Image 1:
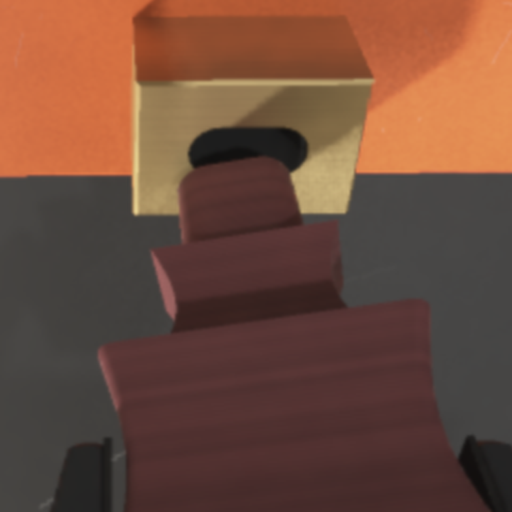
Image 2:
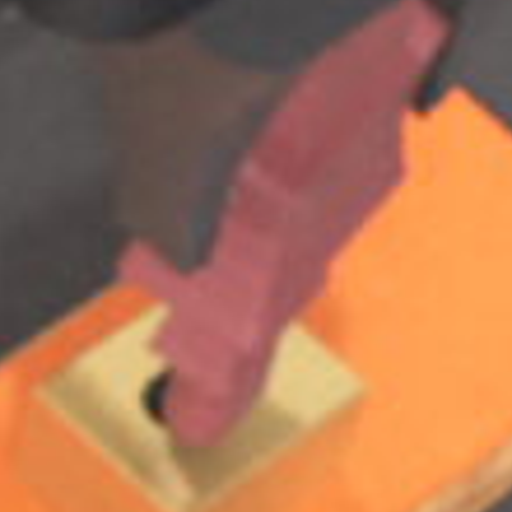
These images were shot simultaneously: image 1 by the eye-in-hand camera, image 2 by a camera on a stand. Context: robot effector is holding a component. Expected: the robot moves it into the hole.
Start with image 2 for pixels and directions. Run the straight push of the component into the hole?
Not yet. Turn the component 11.8 deg clockwise, as seen from its tail end. Move the component 1.4 mm left and 2.9 mm away from the camera. Then slide it straight in.

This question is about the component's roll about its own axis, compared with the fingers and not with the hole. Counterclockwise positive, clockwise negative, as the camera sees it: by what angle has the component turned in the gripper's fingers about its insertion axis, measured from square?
12.4°

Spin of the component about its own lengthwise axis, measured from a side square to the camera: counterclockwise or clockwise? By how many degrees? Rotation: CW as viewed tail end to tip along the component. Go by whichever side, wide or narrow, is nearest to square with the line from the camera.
Clockwise, 20.6 deg
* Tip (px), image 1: (233, 183)
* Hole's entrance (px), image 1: (248, 152)
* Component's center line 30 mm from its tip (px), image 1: (275, 414)
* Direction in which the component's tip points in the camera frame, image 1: [0.00, -0.56, 0.83]
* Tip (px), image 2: (214, 400)
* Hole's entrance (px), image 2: (202, 385)
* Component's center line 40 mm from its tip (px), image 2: (290, 120)
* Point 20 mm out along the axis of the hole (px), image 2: (242, 251)
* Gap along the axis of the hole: 2.0 mm
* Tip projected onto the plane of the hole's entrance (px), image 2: (210, 413)
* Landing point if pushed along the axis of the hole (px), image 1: (231, 171)
